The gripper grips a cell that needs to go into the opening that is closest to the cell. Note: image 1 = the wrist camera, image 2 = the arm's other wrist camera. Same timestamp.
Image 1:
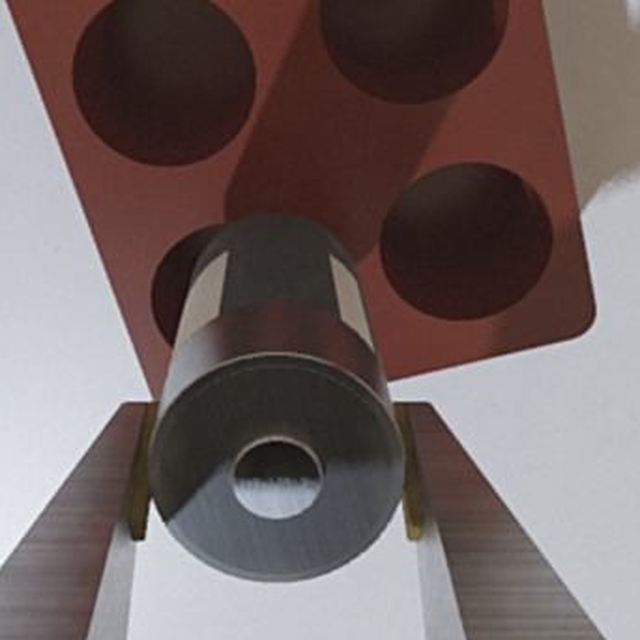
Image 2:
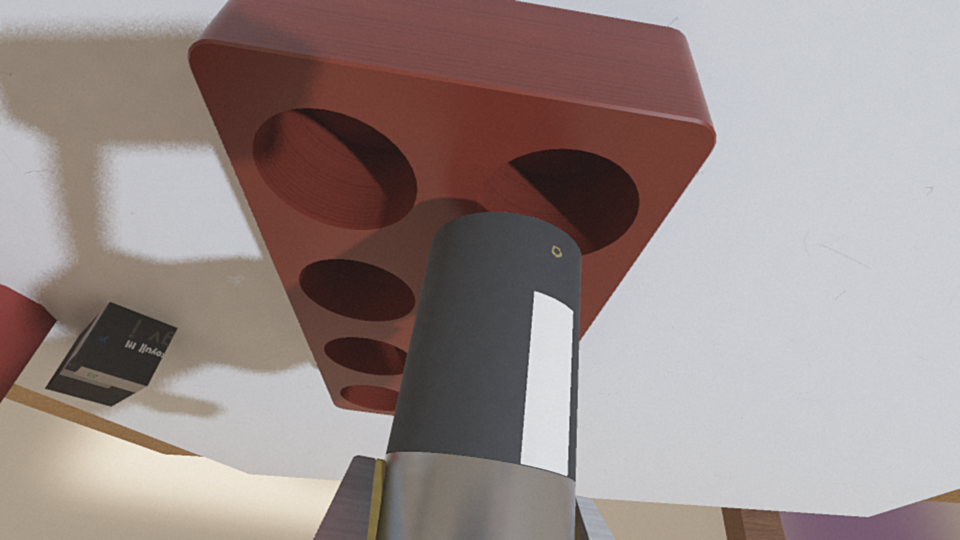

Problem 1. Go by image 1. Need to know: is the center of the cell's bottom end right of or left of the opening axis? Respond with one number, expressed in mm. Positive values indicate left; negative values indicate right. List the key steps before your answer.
Tip at (275, 293), opening at (235, 300)
Gap along the axis ≈ 11.0 mm
Pushed straight in, it lands at (275, 268)
Its miss has a component of 38.6 px right
Scale that way ≈ 4.78 px/mm
Offset = 38.6 / 4.78 = 8.1 mm
=> -8.1
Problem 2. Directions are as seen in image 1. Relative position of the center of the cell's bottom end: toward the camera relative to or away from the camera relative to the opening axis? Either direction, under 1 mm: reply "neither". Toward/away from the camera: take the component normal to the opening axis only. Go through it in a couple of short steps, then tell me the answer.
Image 1: tip at (275, 293), opening at (235, 300)
Image 2: tip at (505, 256), opening at (556, 211)
Let g be the gap along the axis, d the offset away from image 1's camera, and s the offset to the right in image 1
s ≈ 8.1 mm
In image 1 it looks -2.2 mm out along the axis: 0.47 g + 0.88 d - 0.04 s = -2.2
In image 2 it looks 9.6 mm out along the axis: 0.74 g - 0.56 d - 0.37 s = 9.6
Solving: g = 11.0 mm, d = -8.0 mm
=> Toward
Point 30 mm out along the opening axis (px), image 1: (227, 380)
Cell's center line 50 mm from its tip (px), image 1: (276, 427)
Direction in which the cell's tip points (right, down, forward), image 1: [0.00, -0.21, 0.98]
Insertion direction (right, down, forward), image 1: [0.00, -0.31, 0.95]
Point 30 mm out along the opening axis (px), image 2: (556, 329)
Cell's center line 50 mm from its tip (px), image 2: (474, 508)
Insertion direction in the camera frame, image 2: [0.09, -0.82, 0.57]
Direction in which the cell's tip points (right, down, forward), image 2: [0.13, -0.86, 0.49]
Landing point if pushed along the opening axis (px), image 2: (507, 218)
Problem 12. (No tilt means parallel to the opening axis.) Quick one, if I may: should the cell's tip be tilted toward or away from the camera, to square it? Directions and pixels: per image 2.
Away
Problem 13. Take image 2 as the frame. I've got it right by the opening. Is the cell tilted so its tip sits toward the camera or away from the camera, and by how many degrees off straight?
Tip toward the camera, 5°
